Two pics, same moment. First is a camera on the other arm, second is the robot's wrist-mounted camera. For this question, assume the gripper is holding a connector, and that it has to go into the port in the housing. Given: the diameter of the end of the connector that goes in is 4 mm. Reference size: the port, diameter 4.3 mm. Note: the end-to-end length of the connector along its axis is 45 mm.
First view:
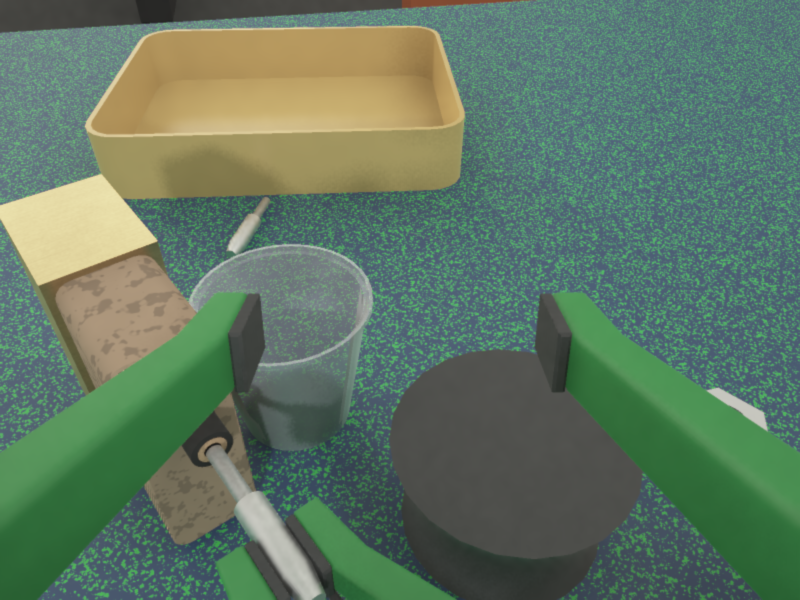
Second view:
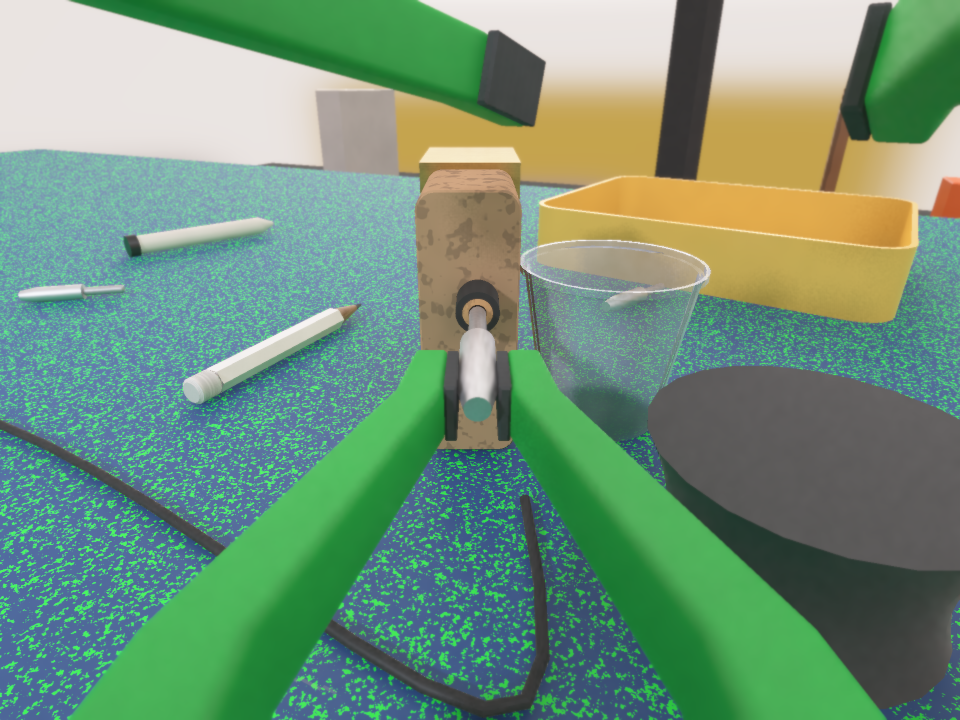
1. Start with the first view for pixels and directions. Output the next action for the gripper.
It's lined up and straight, so push it straight in.
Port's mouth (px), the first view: (212, 449)
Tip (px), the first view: (212, 450)
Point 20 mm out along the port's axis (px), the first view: (253, 510)
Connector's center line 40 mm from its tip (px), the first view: (302, 582)
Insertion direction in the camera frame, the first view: [-0.62, -0.52, 0.59]
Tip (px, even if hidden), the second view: (477, 313)
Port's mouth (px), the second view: (477, 313)
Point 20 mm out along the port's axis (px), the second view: (477, 347)
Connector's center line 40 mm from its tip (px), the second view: (477, 394)
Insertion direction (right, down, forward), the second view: [0.00, -0.43, 0.90]
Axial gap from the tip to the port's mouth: 0.2 mm
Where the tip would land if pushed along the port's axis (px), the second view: (477, 313)
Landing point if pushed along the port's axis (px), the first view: (212, 449)
